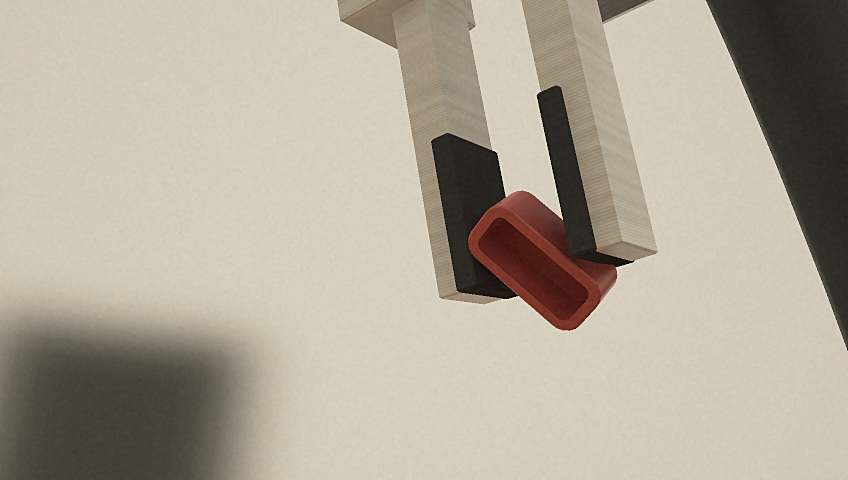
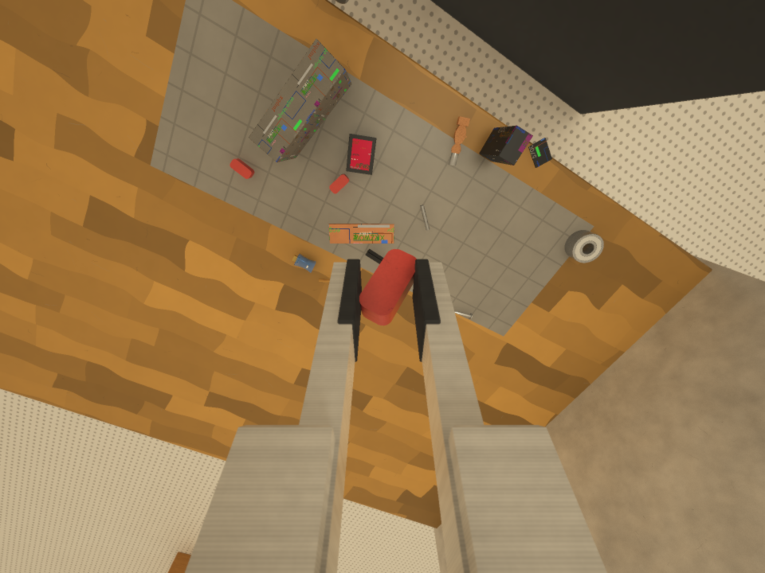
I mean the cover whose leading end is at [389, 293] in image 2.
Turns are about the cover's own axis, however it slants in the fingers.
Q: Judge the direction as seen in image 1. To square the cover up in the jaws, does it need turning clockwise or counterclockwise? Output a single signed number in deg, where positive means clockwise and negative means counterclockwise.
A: 29
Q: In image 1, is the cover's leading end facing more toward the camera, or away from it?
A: Toward
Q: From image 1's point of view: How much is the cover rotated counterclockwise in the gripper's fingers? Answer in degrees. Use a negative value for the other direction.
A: 29
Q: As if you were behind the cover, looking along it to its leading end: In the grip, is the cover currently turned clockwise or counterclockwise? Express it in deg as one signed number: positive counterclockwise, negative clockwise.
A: -29
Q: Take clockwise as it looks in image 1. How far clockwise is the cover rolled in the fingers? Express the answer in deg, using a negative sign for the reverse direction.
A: -29
